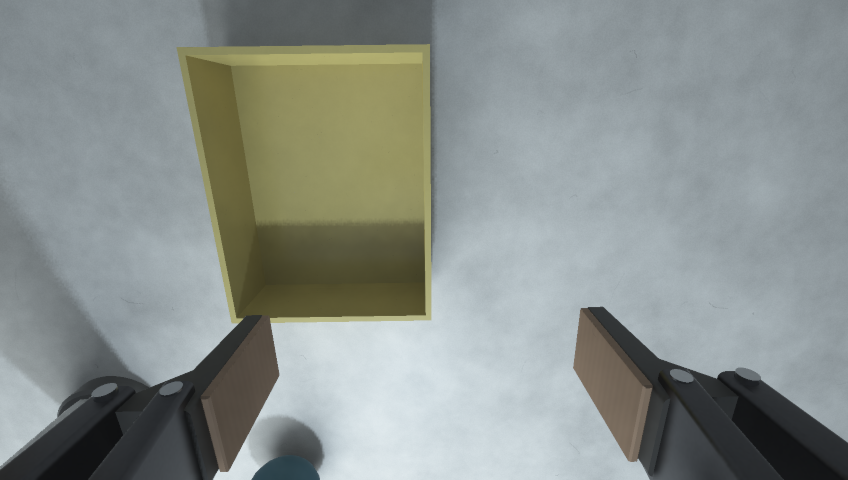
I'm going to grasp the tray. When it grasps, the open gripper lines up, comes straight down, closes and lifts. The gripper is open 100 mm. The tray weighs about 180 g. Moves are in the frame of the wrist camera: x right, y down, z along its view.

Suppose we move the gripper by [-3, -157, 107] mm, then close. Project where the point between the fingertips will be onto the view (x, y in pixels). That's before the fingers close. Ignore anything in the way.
[420, 38]

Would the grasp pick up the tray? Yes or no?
No
